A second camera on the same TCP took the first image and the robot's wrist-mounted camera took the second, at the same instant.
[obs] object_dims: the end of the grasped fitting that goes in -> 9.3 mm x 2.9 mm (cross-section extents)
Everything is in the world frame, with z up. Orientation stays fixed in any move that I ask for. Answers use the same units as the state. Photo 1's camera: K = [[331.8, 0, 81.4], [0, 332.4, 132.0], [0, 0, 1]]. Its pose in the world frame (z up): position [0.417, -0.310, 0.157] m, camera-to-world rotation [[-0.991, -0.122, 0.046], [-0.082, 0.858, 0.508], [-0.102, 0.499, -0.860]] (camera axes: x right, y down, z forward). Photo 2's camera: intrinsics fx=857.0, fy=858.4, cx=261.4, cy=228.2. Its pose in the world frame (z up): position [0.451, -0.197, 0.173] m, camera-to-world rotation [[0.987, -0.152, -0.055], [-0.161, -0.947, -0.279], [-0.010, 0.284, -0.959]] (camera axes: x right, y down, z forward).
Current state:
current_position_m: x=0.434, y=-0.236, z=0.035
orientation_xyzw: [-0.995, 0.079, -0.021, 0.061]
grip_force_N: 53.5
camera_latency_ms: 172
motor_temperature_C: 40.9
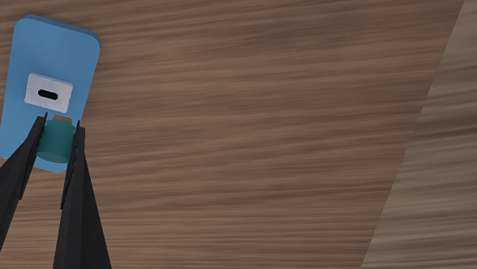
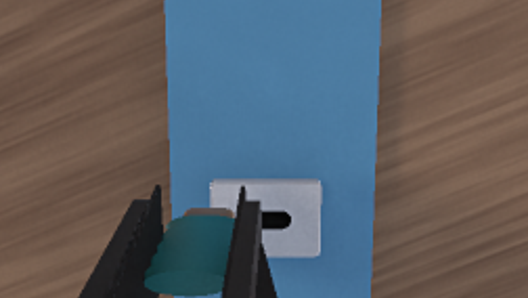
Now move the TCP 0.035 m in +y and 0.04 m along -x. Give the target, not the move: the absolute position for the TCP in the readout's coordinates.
x=0.394, y=-0.201, z=0.035
